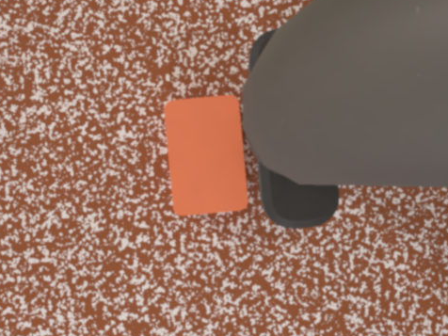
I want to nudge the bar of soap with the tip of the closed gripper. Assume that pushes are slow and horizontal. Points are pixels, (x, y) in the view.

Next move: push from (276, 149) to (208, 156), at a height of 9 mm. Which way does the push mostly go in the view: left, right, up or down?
left

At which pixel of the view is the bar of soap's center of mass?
(206, 156)

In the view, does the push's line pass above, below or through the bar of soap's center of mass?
Through it

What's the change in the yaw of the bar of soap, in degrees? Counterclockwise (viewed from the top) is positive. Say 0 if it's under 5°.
0
